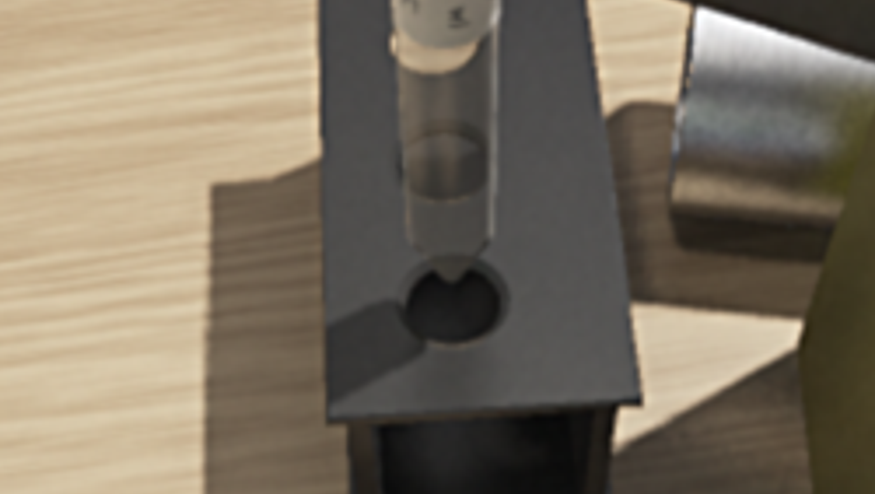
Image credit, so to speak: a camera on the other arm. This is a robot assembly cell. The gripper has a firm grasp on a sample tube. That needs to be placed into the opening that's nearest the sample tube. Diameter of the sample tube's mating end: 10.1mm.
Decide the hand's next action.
It's lined up and straight, so guide it straight in.
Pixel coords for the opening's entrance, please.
(452, 300)
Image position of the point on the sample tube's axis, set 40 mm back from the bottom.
(446, 38)
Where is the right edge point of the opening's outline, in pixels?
(500, 298)
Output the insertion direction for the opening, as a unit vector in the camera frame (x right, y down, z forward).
[0.07, 0.48, 0.88]
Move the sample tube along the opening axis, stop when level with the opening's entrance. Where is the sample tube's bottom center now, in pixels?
(452, 300)
